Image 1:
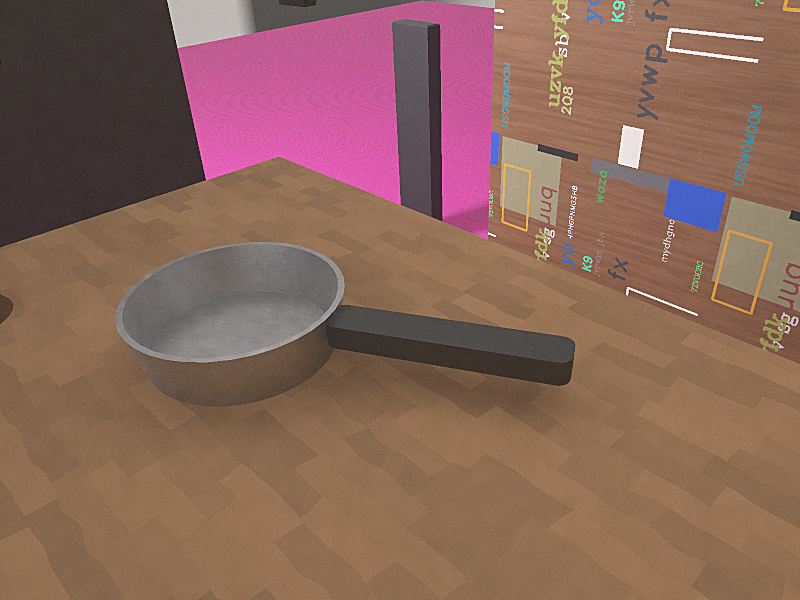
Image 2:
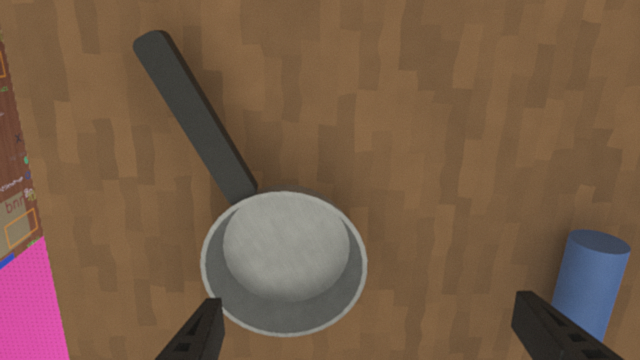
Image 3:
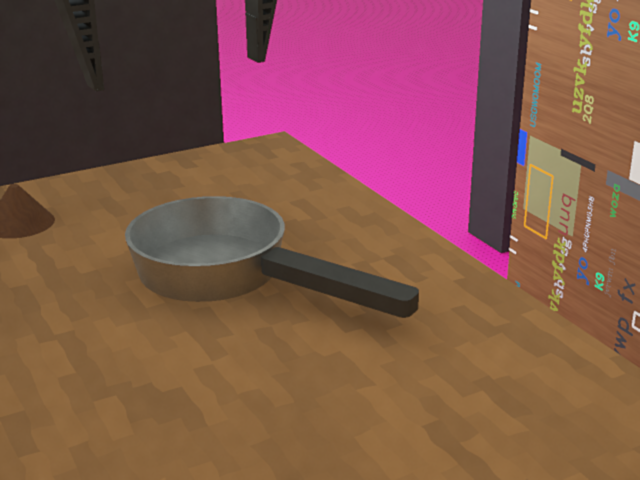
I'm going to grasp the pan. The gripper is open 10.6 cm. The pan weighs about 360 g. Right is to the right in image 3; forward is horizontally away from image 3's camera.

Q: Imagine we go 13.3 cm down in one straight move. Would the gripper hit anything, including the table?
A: No.
